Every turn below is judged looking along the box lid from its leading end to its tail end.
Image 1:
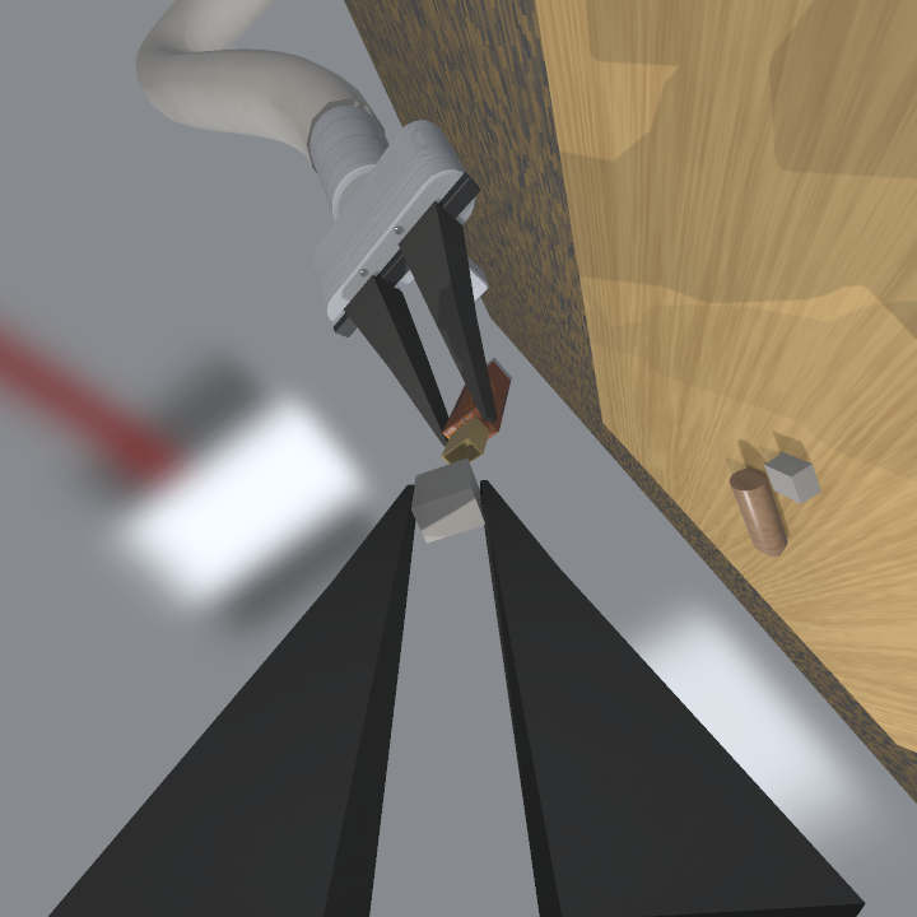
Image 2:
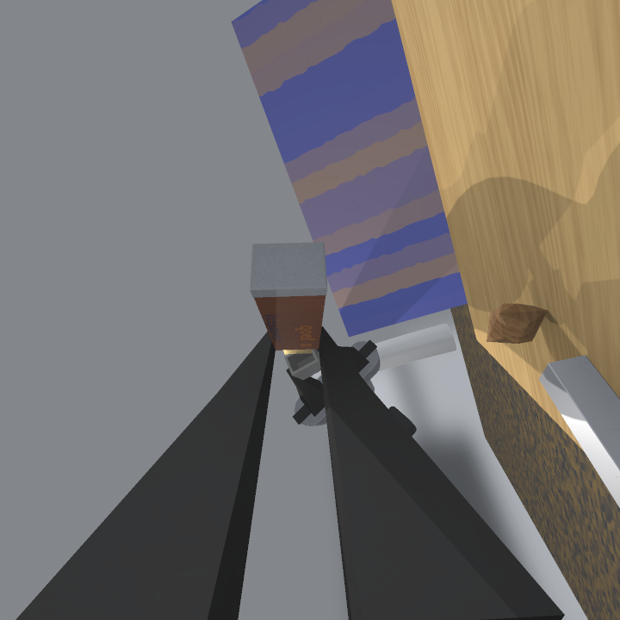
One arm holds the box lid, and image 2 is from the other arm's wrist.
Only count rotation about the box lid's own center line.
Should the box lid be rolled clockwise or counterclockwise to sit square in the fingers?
counterclockwise

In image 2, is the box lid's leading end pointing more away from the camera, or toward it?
toward

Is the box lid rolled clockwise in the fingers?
yes
